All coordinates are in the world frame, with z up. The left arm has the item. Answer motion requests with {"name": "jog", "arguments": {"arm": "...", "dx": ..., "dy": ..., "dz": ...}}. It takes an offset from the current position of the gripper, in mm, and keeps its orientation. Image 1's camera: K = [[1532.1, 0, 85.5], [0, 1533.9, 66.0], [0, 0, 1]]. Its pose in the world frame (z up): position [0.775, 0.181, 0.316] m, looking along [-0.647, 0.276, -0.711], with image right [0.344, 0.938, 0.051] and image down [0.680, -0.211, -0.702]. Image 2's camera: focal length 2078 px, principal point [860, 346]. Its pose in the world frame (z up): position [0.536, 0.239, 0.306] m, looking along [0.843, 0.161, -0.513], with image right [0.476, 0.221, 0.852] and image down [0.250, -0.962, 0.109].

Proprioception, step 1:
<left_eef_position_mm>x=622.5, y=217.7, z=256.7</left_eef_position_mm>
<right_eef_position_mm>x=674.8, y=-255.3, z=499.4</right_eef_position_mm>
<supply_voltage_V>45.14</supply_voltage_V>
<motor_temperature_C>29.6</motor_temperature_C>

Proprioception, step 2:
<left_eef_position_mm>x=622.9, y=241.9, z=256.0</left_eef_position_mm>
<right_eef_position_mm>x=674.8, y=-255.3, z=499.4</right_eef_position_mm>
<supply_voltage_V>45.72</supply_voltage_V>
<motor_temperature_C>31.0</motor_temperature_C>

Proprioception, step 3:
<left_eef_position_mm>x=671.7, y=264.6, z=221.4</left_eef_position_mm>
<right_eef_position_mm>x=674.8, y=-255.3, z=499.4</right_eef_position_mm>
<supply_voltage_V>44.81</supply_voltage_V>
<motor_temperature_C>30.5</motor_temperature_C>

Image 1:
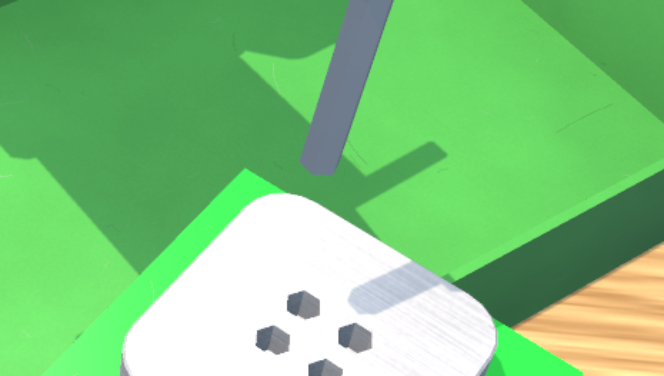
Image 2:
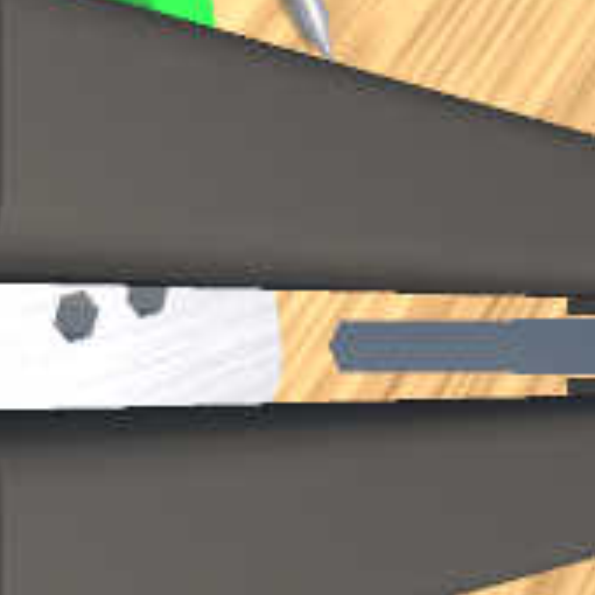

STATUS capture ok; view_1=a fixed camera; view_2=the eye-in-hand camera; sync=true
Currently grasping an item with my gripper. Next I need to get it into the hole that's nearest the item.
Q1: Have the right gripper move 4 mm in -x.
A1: {"name": "jog", "arguments": {"arm": "right", "dx": -4.0, "dy": 0.0, "dz": 0.0}}
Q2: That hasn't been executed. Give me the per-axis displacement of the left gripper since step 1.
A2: x=49.2, y=46.9, z=-35.3
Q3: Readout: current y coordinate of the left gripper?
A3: 264.6 mm
